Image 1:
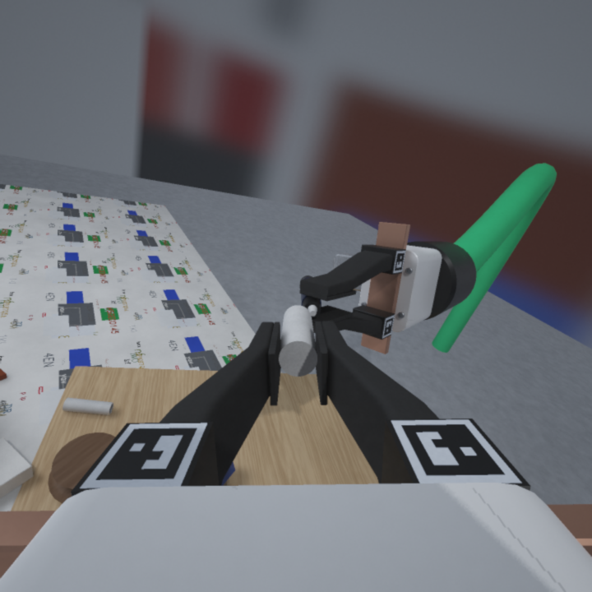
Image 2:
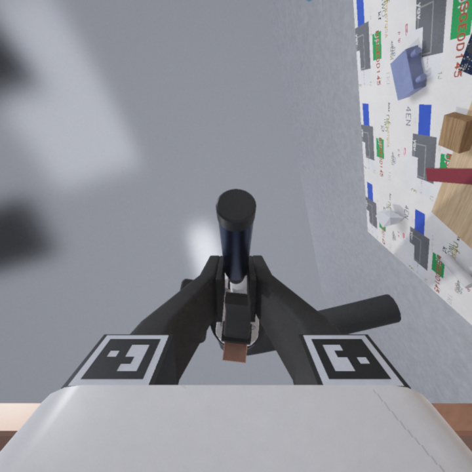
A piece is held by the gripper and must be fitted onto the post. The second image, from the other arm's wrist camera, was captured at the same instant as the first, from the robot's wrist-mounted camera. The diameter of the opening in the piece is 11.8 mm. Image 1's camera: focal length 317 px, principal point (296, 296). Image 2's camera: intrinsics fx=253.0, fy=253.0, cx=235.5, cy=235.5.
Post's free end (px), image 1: (313, 313)
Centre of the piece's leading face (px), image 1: (297, 318)
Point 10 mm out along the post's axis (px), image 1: (314, 319)
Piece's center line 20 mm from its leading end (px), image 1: (297, 332)
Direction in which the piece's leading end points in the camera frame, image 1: [0.00, -0.25, 0.97]
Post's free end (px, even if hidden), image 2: (236, 279)
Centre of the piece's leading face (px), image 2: (241, 266)
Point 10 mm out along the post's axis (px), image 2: (236, 284)
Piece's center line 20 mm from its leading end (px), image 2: (240, 277)
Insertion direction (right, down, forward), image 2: [0.00, -0.45, -0.89]
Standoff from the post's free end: 1 mm
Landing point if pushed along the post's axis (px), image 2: (241, 266)
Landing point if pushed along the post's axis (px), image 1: (297, 317)

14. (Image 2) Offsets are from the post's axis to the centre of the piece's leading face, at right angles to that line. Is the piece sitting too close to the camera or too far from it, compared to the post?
Too far

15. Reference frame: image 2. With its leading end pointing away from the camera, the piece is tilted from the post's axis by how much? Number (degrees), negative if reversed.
0

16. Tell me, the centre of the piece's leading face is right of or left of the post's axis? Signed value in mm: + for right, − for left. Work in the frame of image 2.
3
